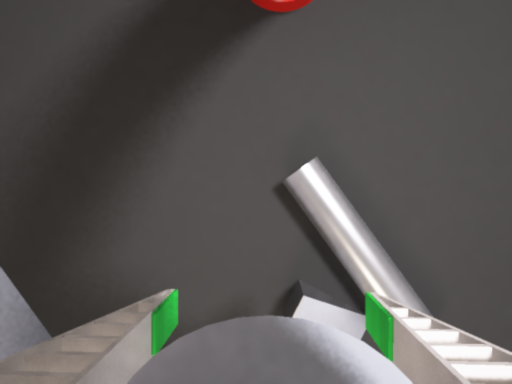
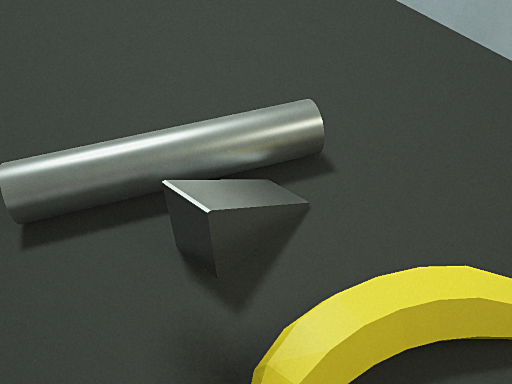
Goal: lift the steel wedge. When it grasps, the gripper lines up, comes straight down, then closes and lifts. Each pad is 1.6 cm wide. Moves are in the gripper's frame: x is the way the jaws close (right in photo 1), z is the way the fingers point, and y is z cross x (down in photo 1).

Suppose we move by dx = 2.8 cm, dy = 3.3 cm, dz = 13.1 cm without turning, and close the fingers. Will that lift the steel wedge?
No.

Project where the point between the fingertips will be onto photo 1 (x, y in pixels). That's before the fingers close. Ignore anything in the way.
[303, 292]

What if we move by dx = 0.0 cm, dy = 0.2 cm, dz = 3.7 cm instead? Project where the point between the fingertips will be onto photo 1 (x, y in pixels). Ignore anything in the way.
[270, 288]

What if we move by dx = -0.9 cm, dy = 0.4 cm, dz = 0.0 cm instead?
[251, 317]

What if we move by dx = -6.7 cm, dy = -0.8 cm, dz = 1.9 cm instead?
[142, 277]

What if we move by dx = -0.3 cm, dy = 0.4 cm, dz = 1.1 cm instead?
[263, 308]

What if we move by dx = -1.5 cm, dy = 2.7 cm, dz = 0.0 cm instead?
[237, 366]

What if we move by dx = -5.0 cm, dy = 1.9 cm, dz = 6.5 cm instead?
[194, 300]

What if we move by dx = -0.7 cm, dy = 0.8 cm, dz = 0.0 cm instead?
[254, 326]
